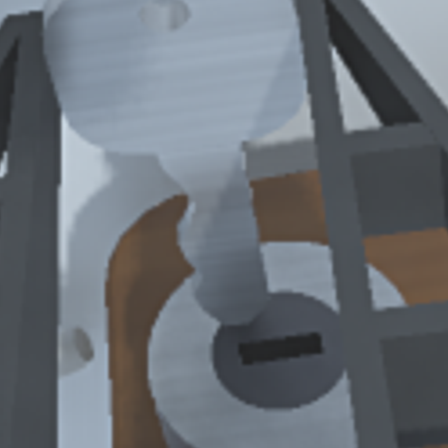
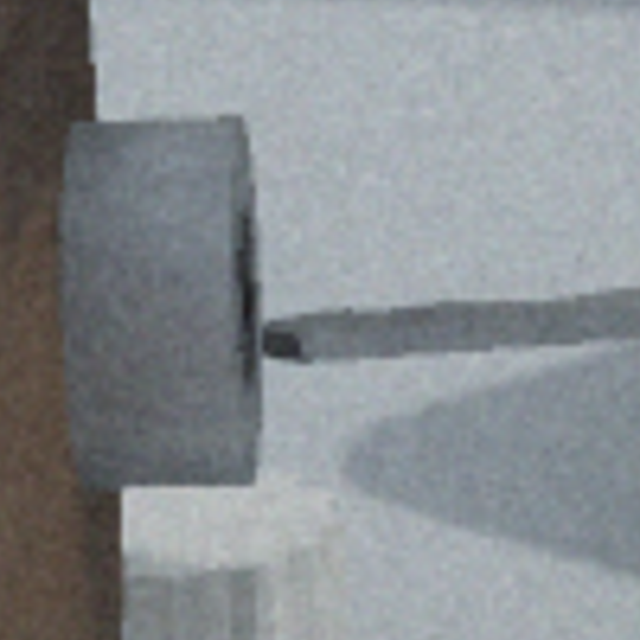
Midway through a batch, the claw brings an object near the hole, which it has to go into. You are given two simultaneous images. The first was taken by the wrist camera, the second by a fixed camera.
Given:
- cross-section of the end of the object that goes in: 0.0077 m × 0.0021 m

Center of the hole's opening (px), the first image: (280, 348)
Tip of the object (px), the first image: (234, 315)
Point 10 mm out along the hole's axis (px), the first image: (268, 285)
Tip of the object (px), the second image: (264, 339)
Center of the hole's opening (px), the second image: (246, 300)
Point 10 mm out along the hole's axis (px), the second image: (388, 295)
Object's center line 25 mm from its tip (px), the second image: (617, 314)
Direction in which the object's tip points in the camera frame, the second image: [-0.97, 0.07, 0.24]
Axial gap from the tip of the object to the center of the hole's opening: 0.08 cm
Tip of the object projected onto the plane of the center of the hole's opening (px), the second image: (253, 340)
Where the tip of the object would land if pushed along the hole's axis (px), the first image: (235, 320)
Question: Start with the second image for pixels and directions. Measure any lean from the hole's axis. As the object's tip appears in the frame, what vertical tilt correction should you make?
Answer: Tip tilted up
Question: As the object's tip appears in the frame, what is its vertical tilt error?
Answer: Tip tilted down
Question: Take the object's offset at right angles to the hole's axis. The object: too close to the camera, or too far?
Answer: Too far
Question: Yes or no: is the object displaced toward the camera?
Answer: No
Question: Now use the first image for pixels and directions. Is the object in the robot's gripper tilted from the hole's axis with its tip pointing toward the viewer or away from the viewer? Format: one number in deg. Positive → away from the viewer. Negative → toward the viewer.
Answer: 2
